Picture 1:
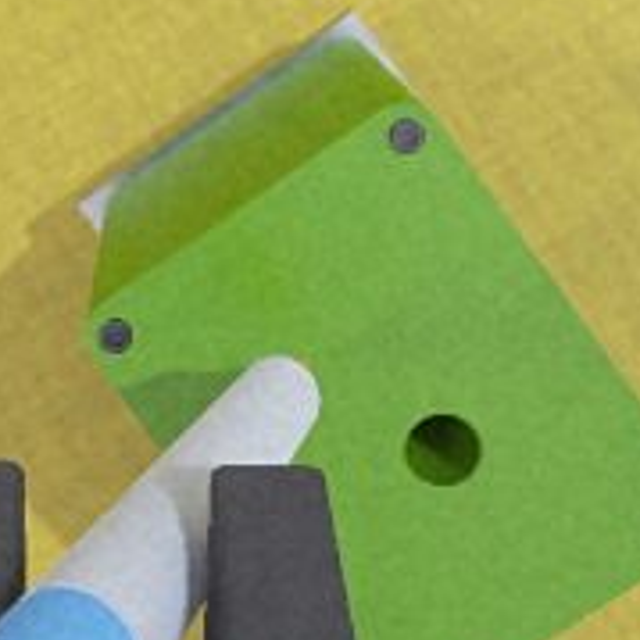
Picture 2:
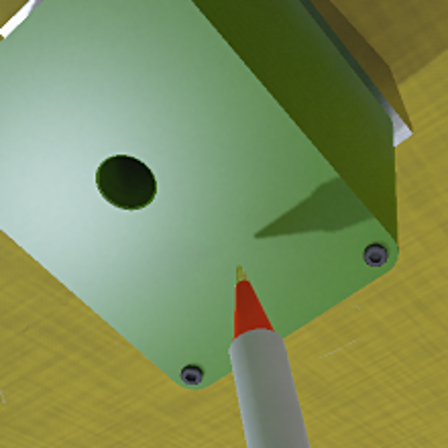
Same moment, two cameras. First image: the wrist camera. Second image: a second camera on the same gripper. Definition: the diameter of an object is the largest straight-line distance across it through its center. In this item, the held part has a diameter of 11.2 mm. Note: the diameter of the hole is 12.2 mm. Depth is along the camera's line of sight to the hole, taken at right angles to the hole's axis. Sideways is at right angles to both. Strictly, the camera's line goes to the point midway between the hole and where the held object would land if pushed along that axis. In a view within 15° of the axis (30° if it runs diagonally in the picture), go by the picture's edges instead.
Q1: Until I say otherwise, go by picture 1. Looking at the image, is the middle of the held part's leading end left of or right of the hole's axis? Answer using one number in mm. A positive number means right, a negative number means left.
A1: -15.9
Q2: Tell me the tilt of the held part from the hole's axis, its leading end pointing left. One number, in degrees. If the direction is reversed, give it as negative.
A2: -9
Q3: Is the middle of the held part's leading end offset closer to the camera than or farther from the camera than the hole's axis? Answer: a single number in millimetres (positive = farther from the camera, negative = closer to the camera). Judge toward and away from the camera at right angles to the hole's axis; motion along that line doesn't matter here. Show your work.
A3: Picture 1: leading end at [304, 365], hole at [443, 452]
Picture 2: leading end at [239, 266], hole at [126, 183]
Let g be the gap along the axis, d the offset away from picture 1's camera, and s the offset to the right in picture 1
s ≈ -15.9 mm
In picture 1 it looks -19.0 mm out along the axis: 0.46 g + 0.88 d + 0.06 s = -19.0
In picture 2 it looks 4.8 mm out along the axis: 0.5 g - 0.51 d + 0.7 s = 4.8
Solving: g = 7.1 mm, d = -24.2 mm
Final answer: -24.2
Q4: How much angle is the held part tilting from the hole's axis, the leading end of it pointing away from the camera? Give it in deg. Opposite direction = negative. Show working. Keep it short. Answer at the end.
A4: Leading end at [304, 365]
50 mm back along its center line: [246, 439]
If it were straight, that would be at [348, 531]
The difference has a component of 108.8 px closer to the camera
At about 8.11 px/mm, that's 108.8 / 8.11 = 13.4 mm
Its tail end leans asin(13.4 / 50) = 16° that way, so its leading end points farther from the camera
Final answer: +16
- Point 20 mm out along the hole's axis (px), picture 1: [471, 514]
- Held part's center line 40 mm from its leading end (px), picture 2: [269, 406]
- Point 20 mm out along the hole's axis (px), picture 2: [103, 228]
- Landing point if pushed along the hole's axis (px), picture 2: [243, 250]
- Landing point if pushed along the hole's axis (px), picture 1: [299, 347]
